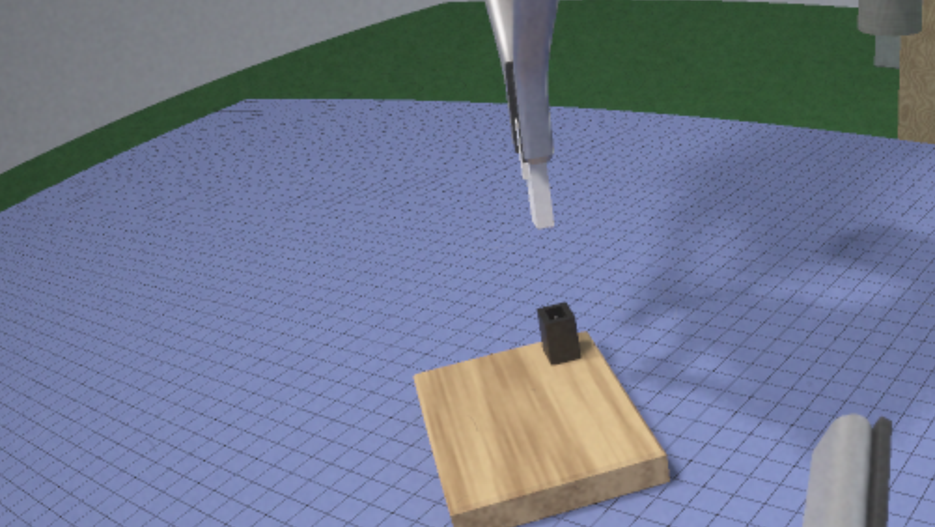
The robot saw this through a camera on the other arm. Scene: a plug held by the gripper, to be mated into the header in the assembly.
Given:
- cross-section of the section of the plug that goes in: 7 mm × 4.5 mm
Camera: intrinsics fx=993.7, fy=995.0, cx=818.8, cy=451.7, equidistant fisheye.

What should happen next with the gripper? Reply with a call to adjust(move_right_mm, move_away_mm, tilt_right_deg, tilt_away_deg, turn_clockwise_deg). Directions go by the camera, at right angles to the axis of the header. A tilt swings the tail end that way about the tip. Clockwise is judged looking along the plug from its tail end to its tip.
adjust(0.0, 0.0, 0, 0, 0)

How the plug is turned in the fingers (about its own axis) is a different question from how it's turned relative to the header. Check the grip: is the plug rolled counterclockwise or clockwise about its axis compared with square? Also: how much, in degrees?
Can't tell exactly from this view: probably between 17° clockwise and 16° counterclockwise. I'd look again from closer, or from another side.

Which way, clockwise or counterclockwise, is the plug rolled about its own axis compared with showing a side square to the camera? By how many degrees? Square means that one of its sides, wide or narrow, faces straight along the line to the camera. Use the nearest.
Unclear from this view: probably between 16° clockwise and 17° counterclockwise. A closer look or another angle would help.
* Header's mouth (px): [555, 312]
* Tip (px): [543, 224]
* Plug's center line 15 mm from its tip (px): [536, 170]
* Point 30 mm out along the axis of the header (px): [541, 210]
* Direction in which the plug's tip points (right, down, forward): [0.00, 0.82, 0.57]
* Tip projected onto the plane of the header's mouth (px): [555, 312]
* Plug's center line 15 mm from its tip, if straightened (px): [536, 170]
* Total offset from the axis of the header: 0 mm
